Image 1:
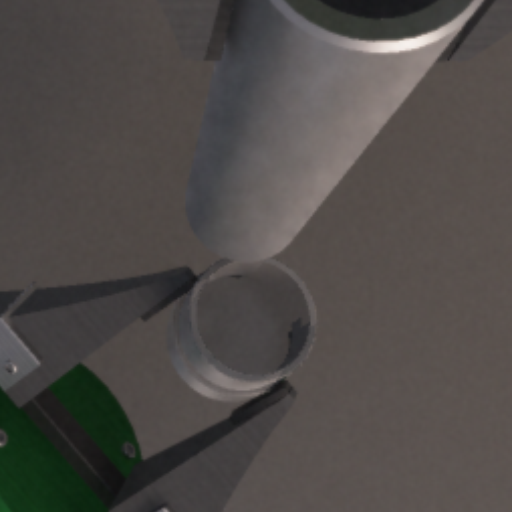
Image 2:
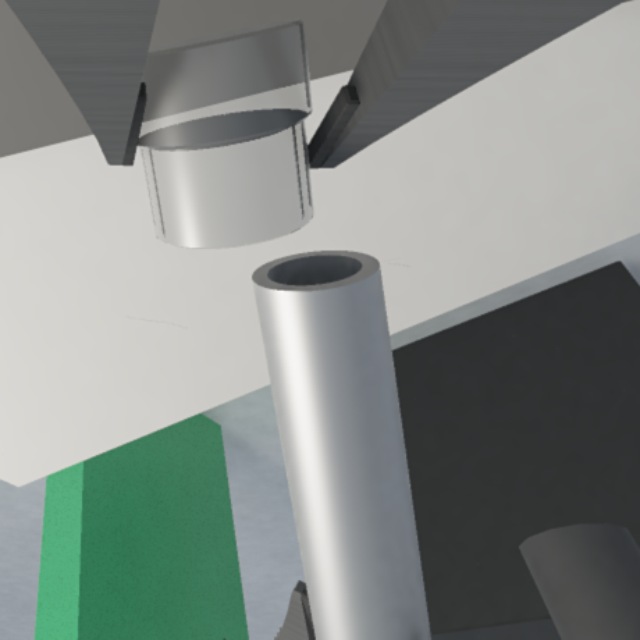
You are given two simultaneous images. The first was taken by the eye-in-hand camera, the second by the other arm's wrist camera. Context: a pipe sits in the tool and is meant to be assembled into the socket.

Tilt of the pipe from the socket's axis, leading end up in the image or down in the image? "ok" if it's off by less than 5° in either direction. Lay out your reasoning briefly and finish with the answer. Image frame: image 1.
Leading end at (243, 203)
50 mm back along its center line: (277, 133)
If it were straight, that would be at (296, 124)
The difference has a component of 8.9 px down in the image
At about 5.29 px/mm, that's 8.9 / 5.29 = 1.7 mm
Its back end leans asin(1.7 / 50) = 2° that way, so its leading end points up in the image
Answer: ok
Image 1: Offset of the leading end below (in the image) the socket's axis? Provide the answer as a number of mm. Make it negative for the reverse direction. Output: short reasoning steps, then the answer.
Leading end at (243, 203), socket at (253, 316)
Gap along the axis ≈ 18.9 mm
Pushed straight in, it lands at (229, 224)
Its miss has a component of 91.3 px up in the image
Scale that way ≈ 4.07 px/mm
Offset = 91.3 / 4.07 = 22.4 mm
Answer: -22.4
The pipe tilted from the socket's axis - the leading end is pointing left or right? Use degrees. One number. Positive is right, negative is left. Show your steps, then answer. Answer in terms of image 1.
Leading end at (243, 203)
50 mm back along its center line: (277, 133)
If it were straight, that would be at (296, 124)
The difference has a component of 20.1 px left
At about 5.58 px/mm, that's 20.1 / 5.58 = 3.6 mm
Its back end leans asin(3.6 / 50) = 4° that way, so its leading end points right
Answer: 4
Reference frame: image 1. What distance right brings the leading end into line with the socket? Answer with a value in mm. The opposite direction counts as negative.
4.4
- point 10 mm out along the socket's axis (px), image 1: (261, 308)
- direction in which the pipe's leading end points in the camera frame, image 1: [0.04, 0.32, 0.95]
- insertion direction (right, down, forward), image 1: [-0.03, 0.35, 0.94]
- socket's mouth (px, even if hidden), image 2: (231, 221)
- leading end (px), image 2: (313, 269)
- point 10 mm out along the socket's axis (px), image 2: (237, 267)
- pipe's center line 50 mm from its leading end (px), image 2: (344, 465)
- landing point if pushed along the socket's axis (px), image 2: (305, 189)
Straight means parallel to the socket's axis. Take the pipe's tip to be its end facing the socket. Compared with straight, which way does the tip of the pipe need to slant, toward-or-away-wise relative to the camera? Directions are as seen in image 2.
Toward the camera
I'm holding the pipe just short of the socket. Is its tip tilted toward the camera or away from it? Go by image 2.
Away from the camera.
